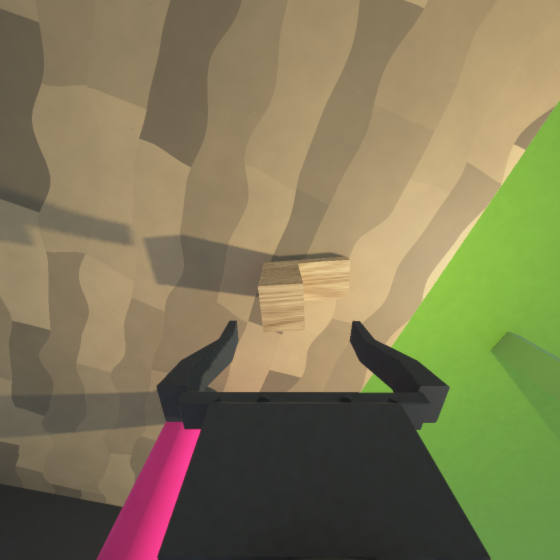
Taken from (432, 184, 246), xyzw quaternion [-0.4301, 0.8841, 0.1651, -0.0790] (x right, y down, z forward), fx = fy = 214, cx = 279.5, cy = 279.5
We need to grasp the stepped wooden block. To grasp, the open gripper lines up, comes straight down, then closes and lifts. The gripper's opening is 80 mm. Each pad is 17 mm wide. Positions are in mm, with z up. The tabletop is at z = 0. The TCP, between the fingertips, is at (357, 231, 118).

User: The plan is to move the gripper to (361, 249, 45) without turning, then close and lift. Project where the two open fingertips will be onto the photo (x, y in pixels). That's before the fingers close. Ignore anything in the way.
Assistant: (235, 297) and (312, 297)

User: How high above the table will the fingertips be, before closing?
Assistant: 45 mm

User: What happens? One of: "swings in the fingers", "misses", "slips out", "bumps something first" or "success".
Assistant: success
